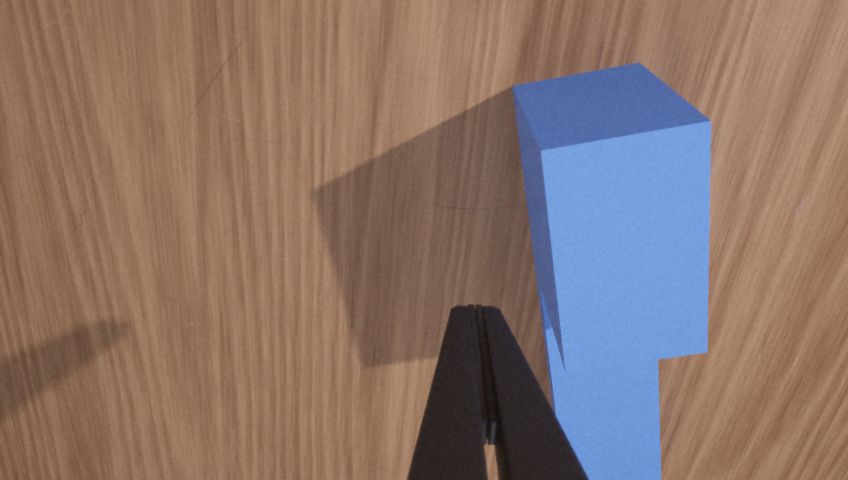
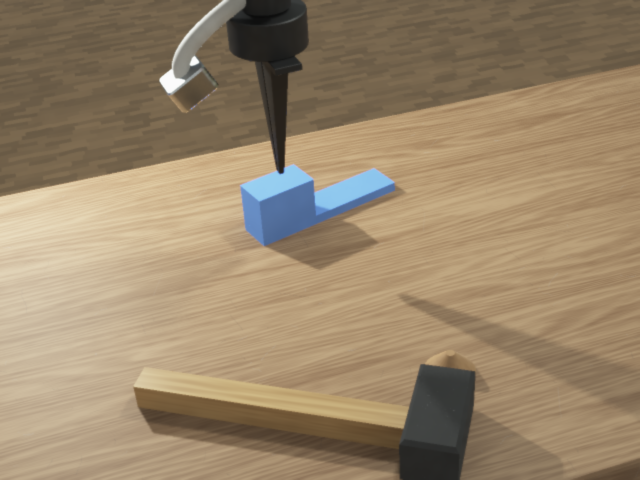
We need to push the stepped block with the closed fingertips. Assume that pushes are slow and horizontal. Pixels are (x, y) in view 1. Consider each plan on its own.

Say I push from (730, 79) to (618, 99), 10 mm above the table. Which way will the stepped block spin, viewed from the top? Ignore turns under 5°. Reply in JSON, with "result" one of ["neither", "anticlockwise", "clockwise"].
{"result": "anticlockwise"}

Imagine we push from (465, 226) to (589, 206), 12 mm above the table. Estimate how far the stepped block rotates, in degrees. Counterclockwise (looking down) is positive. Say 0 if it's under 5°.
-16

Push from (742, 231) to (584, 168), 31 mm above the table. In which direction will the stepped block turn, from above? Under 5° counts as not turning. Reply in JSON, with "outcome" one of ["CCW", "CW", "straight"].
{"outcome": "CCW"}

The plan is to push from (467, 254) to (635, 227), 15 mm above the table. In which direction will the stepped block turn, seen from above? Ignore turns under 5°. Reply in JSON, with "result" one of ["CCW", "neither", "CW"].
{"result": "CW"}

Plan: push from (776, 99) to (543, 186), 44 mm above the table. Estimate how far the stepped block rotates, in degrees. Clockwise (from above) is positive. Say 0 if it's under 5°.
-27

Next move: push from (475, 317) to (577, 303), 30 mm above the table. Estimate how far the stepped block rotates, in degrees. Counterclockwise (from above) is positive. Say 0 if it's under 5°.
11
